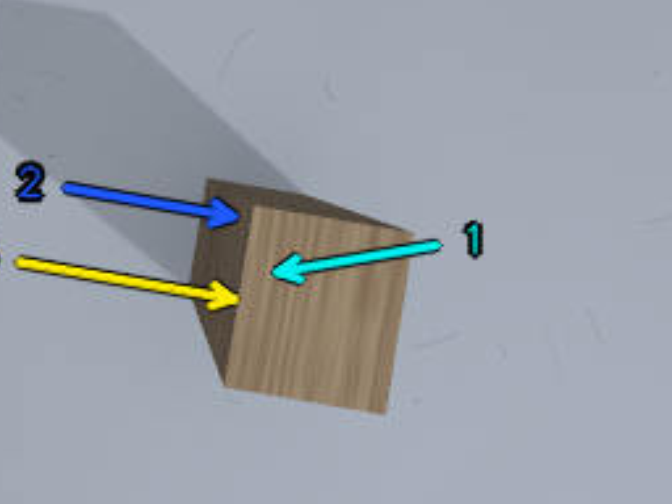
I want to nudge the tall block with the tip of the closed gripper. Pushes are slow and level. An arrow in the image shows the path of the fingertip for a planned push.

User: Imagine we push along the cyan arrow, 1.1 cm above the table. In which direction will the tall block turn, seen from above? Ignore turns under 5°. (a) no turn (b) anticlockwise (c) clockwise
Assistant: c
